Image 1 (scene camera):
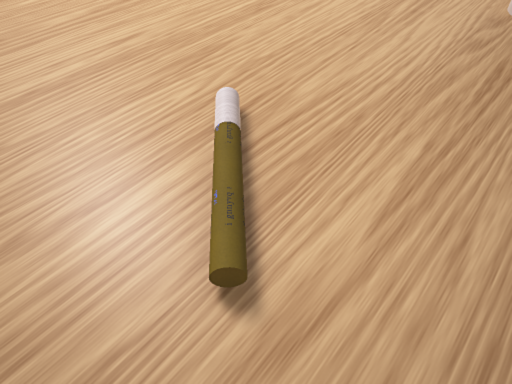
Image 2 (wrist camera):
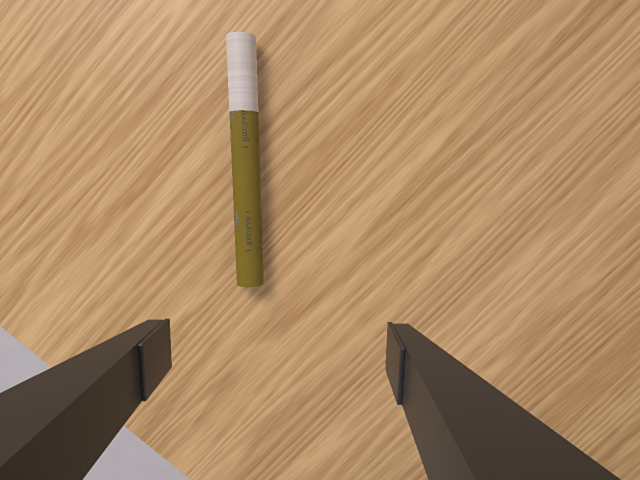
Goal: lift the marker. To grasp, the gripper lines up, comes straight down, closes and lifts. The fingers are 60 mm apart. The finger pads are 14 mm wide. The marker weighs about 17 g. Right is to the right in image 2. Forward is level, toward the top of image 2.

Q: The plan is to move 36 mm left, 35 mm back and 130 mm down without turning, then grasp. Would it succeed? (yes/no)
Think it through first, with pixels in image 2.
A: Open fingertips: (193, 308) and (291, 310)
Their height above the table: 8 mm
Way in: clear.
Between the pads: nothing. They close 9 mm to the side of it.
Answer: no
